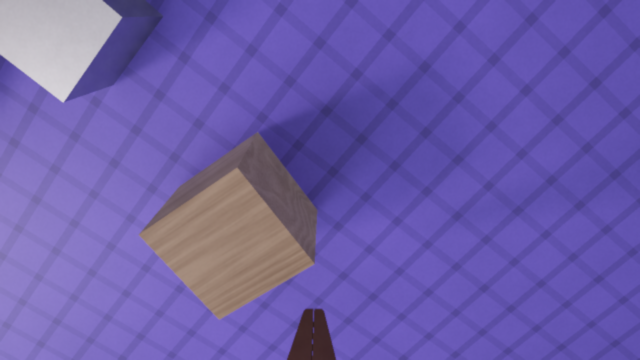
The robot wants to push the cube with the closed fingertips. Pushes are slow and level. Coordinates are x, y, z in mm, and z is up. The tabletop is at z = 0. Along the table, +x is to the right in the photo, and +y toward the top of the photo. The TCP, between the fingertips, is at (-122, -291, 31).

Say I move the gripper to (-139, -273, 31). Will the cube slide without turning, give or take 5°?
Yes.

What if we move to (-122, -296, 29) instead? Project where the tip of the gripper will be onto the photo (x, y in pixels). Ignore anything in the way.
(314, 322)
